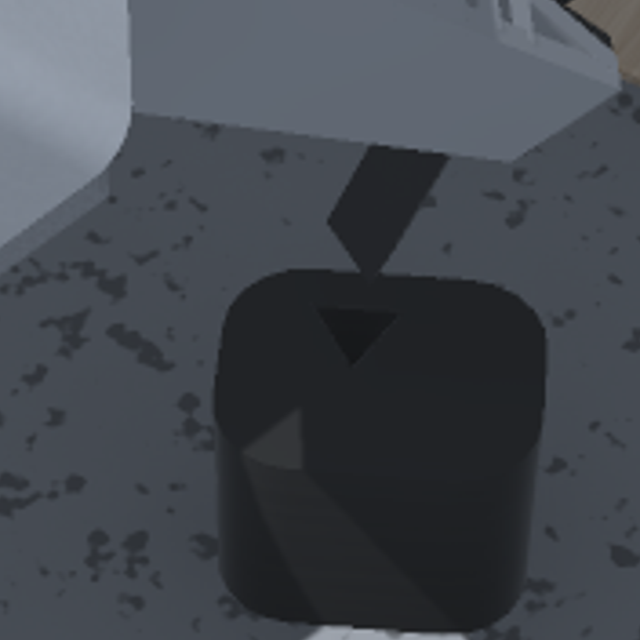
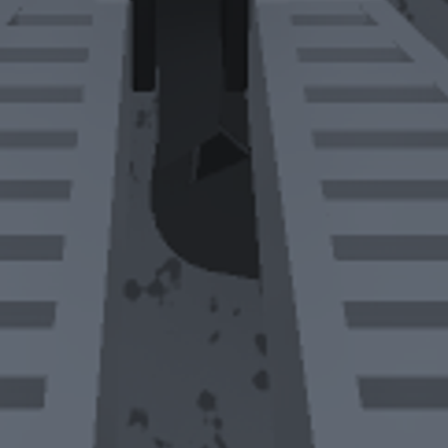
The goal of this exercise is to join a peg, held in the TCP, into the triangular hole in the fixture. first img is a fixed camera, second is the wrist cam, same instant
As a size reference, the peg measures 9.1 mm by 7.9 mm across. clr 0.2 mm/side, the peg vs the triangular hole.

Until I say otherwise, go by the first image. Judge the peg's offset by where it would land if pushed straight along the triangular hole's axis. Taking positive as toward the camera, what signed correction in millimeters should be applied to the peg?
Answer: +4.7 mm
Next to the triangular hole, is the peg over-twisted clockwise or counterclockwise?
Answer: counterclockwise
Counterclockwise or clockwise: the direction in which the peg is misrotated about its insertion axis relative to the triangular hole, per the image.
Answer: counterclockwise
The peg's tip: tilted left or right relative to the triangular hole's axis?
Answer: Left
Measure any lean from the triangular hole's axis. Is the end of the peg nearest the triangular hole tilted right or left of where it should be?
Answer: left
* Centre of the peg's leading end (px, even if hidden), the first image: (364,250)
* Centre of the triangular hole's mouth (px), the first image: (355,327)
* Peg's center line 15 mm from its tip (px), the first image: (416,164)
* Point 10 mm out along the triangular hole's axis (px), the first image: (357,267)
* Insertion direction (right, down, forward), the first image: [0.02, 0.61, 0.80]
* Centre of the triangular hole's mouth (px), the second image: (214,147)
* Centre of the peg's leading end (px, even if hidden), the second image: (178,135)
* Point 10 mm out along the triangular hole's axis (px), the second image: (212,144)
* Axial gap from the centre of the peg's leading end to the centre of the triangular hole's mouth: 7.4 mm
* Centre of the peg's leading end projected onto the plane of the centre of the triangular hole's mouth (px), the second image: (181,138)
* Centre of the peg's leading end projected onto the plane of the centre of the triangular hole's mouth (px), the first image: (363,295)
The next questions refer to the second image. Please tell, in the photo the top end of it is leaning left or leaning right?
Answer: right
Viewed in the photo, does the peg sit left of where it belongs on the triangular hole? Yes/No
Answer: Yes
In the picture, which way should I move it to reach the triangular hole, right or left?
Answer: right
